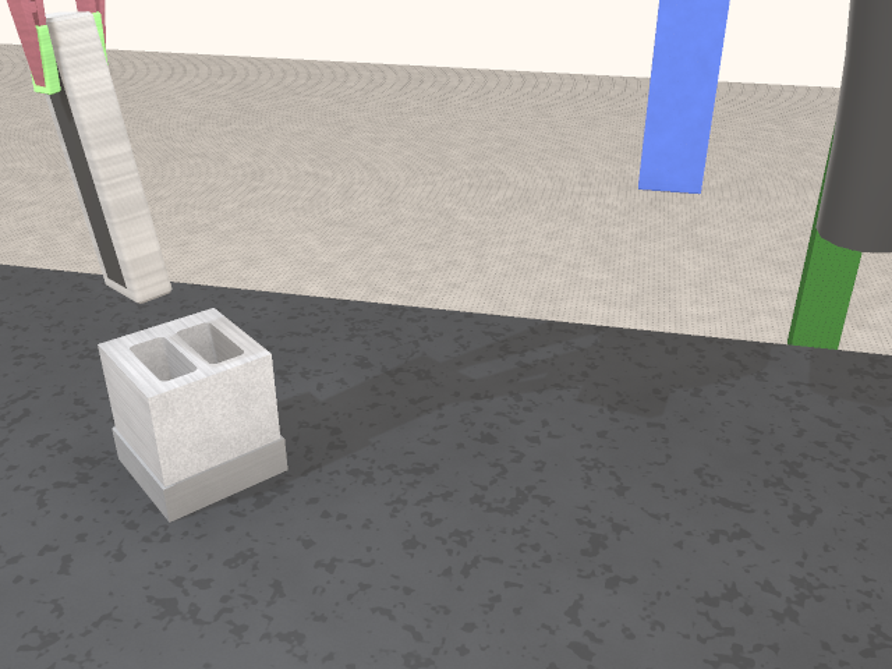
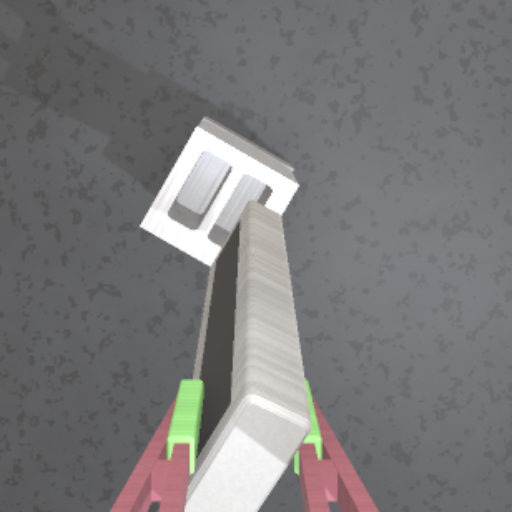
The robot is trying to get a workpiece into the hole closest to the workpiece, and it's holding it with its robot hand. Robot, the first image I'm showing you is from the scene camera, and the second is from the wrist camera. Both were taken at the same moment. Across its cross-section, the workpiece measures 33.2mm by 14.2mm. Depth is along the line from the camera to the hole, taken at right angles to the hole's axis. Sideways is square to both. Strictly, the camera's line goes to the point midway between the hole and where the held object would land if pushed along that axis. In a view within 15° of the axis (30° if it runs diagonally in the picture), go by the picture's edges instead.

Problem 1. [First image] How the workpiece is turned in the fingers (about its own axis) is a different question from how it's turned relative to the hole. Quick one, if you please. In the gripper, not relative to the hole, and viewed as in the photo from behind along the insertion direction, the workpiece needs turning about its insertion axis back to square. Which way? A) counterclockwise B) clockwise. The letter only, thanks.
A

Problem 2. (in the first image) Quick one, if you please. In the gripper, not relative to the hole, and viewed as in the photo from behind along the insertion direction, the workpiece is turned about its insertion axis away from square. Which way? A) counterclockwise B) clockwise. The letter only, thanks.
B

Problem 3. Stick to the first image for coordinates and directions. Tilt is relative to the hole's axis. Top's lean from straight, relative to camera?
6° away from the camera.

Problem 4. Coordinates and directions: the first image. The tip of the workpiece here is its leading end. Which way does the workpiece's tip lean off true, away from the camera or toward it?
Toward

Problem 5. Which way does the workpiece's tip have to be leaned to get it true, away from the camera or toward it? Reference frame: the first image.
Away

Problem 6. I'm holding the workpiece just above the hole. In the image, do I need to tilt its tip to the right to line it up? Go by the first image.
No

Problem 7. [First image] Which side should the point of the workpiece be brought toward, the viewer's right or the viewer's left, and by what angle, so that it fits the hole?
The viewer's left, 6°

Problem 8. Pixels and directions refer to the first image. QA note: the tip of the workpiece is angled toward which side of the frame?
Right

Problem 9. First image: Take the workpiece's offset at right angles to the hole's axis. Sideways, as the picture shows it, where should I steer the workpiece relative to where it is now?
Further right
